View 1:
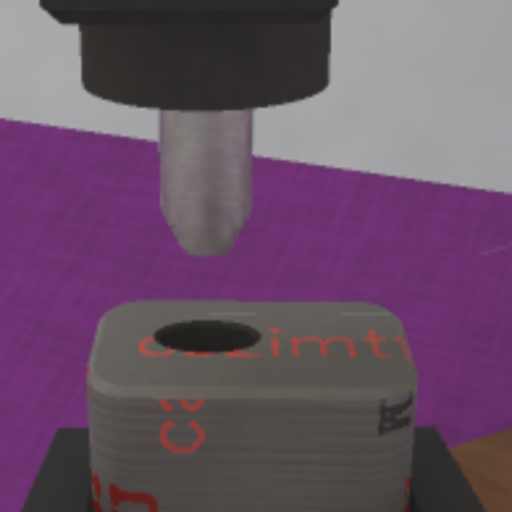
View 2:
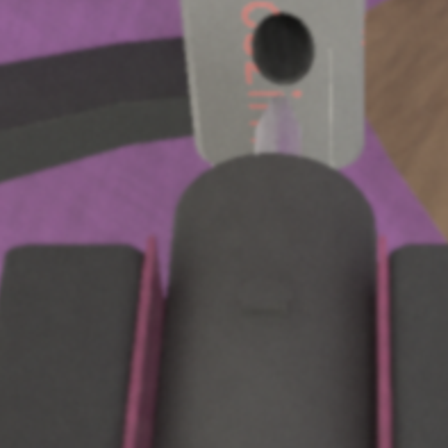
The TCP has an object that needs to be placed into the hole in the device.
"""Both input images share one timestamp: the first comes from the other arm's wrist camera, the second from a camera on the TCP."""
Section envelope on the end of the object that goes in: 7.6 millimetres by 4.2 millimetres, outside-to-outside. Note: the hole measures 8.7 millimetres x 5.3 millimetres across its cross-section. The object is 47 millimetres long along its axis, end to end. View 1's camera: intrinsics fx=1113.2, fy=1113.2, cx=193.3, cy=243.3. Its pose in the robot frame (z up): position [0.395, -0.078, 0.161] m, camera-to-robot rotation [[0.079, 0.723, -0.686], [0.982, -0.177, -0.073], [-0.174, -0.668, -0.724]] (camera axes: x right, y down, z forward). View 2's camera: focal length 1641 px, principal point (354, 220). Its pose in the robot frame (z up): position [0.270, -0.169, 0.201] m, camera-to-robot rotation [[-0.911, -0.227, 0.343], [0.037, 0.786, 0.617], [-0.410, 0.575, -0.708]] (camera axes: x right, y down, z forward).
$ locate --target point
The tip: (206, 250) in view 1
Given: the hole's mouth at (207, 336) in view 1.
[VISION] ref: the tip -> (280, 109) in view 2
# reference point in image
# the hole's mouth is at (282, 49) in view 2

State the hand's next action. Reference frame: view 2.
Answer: It's lined up and straight, so push it straight in.
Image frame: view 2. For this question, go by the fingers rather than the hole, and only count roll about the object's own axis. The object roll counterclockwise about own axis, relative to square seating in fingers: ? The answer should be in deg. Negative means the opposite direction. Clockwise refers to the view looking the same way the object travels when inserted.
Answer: 0
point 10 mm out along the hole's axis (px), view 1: (206, 230)
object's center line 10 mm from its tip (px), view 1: (205, 138)
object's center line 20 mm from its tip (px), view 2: (273, 277)
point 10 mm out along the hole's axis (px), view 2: (279, 124)
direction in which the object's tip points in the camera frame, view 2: [0.00, -0.75, 0.66]
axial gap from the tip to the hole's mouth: 8.2 mm
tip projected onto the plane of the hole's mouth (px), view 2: (282, 49)
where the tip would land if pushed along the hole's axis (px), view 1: (207, 336)
